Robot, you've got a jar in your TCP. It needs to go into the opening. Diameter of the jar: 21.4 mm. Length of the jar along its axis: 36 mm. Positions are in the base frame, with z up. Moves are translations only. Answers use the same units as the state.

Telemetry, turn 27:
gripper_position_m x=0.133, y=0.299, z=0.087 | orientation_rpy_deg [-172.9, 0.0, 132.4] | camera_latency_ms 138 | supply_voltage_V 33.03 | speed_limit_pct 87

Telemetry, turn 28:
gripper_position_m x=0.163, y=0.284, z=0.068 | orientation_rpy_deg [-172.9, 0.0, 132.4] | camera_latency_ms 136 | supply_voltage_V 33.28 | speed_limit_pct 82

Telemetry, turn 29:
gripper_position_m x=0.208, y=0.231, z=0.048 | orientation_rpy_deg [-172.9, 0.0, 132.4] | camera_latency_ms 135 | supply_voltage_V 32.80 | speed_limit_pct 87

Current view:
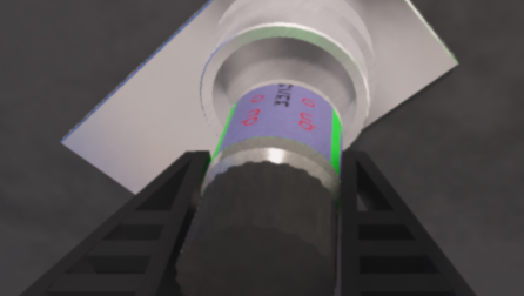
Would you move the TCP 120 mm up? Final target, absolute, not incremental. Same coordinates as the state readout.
x=0.208, y=0.231, z=0.168
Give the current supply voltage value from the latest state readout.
32.80 V
